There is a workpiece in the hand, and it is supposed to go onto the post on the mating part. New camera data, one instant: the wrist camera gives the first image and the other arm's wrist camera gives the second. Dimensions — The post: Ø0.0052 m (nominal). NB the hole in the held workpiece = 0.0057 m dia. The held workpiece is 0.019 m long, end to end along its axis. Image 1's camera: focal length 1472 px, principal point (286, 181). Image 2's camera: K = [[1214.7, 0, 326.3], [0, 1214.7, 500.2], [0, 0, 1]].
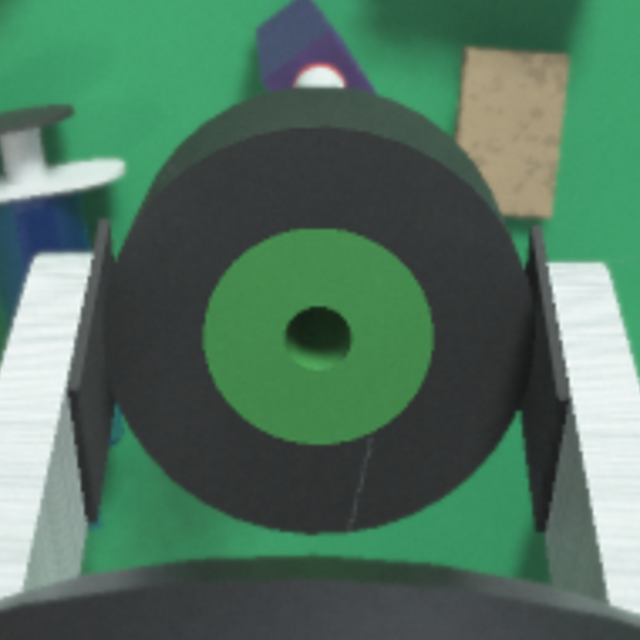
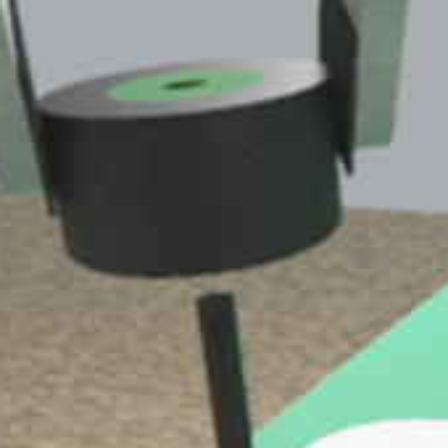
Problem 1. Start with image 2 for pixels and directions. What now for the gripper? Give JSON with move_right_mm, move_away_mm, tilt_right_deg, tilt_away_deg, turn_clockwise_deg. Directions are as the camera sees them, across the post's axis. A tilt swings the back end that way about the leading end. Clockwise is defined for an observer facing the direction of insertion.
{"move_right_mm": 0.1, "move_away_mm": -5.8, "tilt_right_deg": 0, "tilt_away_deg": 0, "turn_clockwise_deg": 0}
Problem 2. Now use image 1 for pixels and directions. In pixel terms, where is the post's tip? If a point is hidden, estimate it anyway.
(314, 303)
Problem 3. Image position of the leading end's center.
(319, 269)
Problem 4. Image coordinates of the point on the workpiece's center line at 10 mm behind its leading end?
(318, 303)
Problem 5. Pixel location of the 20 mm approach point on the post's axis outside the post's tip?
(313, 378)
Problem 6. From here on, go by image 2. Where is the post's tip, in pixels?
(214, 298)
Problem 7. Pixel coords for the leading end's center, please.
(205, 235)
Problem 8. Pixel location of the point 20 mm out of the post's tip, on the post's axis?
(193, 140)
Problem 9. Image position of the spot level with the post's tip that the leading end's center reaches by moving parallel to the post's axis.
(212, 284)
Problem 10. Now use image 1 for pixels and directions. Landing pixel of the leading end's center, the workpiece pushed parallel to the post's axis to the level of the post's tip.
(319, 249)
